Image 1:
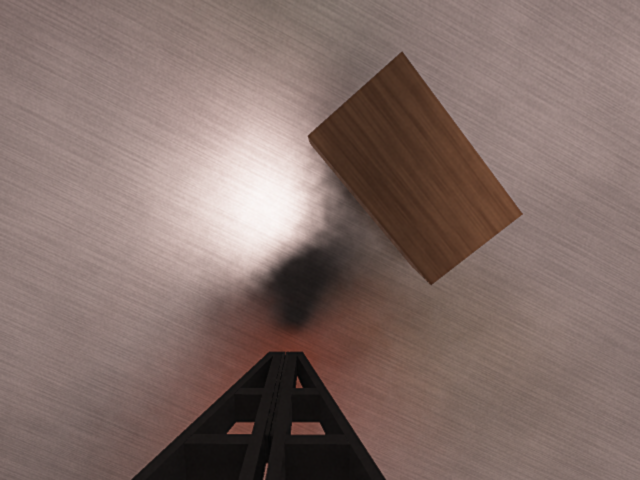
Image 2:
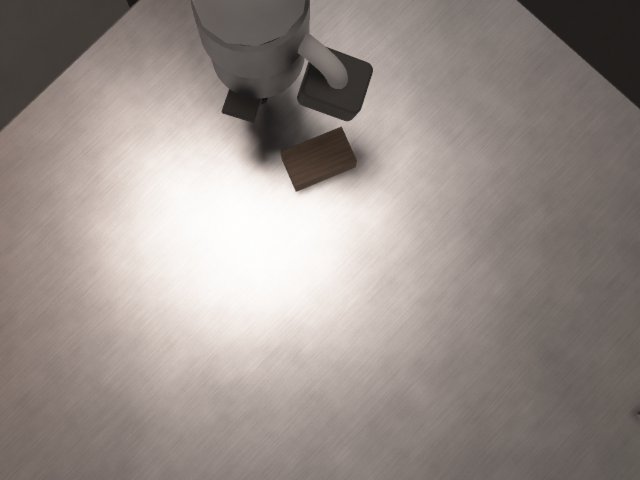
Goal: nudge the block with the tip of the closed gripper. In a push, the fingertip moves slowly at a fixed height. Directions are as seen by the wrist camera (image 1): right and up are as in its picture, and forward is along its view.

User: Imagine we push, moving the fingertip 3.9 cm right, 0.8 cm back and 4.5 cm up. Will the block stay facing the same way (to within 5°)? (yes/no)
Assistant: no
